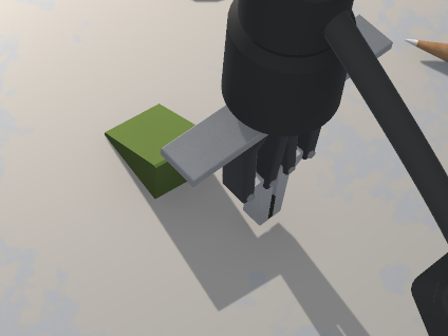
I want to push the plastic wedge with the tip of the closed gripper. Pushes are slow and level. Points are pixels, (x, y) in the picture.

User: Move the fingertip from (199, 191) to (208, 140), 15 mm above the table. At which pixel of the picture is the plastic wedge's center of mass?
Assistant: (164, 149)

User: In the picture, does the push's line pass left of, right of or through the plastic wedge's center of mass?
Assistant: Right of it

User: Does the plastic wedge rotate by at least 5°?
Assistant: Yes
